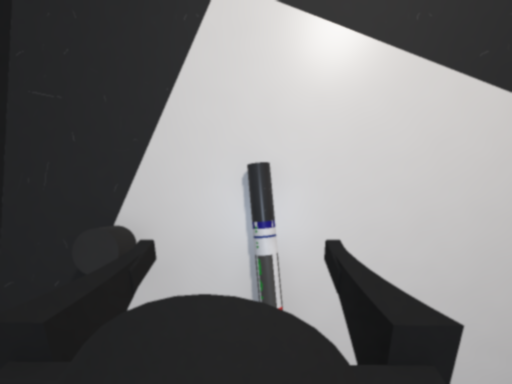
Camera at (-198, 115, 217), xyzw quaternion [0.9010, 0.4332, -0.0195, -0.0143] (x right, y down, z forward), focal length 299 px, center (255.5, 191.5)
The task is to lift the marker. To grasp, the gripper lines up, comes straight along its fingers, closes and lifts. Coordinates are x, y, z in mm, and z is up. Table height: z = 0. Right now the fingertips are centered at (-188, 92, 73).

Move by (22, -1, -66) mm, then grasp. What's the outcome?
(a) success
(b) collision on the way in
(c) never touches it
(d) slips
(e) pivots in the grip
a

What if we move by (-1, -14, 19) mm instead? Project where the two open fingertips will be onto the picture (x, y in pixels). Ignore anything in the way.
(110, 275) and (304, 276)

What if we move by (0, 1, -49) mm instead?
(183, 237) and (309, 237)

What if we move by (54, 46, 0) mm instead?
(301, 278) and (474, 279)
